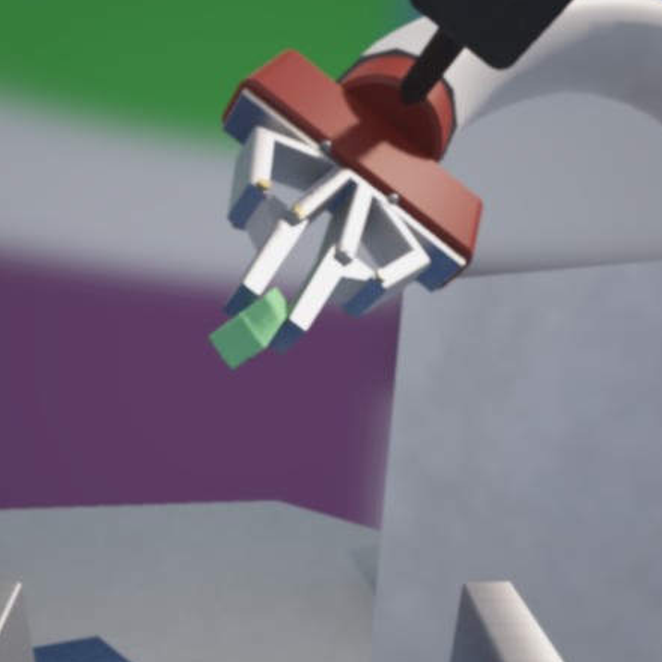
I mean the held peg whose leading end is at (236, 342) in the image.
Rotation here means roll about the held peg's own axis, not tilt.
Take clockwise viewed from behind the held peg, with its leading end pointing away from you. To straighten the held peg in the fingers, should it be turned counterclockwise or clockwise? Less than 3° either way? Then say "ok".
clockwise
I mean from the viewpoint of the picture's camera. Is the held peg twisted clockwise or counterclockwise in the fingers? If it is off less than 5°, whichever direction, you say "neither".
clockwise
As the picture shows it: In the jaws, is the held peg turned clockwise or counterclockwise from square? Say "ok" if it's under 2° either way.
clockwise
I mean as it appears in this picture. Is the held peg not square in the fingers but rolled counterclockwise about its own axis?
no
